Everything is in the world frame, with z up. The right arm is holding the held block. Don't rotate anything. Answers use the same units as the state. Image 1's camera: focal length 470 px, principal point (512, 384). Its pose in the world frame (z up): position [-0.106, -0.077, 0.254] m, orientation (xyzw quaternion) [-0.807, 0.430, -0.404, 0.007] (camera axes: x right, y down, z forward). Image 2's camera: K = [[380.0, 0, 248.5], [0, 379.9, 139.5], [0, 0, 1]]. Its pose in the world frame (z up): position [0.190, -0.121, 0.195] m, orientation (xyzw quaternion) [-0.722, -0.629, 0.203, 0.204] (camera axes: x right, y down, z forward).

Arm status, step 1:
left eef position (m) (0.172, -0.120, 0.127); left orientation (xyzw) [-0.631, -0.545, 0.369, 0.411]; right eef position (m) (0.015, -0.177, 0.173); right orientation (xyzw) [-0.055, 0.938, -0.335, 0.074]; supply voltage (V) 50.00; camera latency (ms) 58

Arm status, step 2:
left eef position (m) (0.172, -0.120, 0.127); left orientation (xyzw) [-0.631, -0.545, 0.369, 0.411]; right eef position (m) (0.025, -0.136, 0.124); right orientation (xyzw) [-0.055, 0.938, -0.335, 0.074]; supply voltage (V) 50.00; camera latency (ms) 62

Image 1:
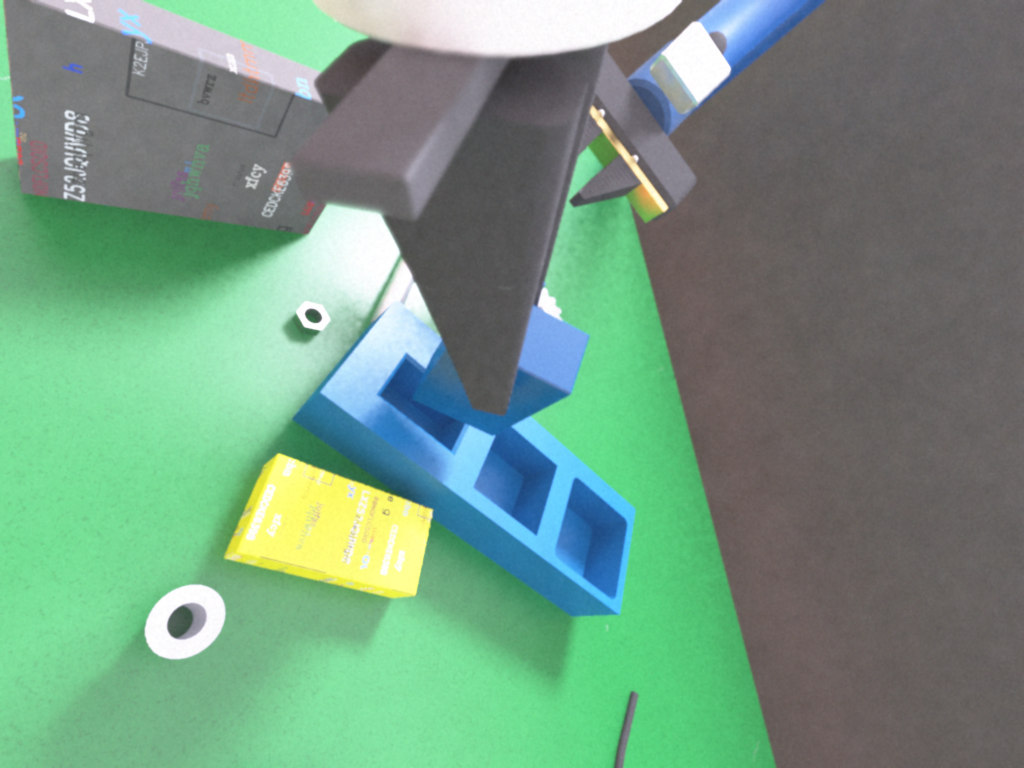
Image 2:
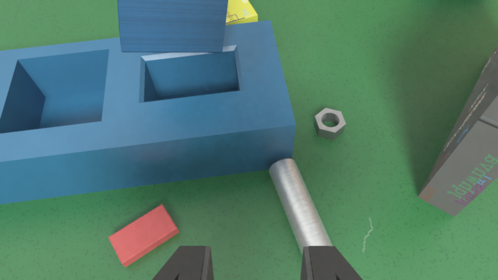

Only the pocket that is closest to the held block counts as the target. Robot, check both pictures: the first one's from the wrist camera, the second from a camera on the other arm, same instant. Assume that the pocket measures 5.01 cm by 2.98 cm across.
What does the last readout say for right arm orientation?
[-0.055, 0.938, -0.335, 0.074]

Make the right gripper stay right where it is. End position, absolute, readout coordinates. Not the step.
(0.025, -0.136, 0.124)

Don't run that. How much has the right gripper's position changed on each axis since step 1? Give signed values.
(0.010, 0.041, -0.049)
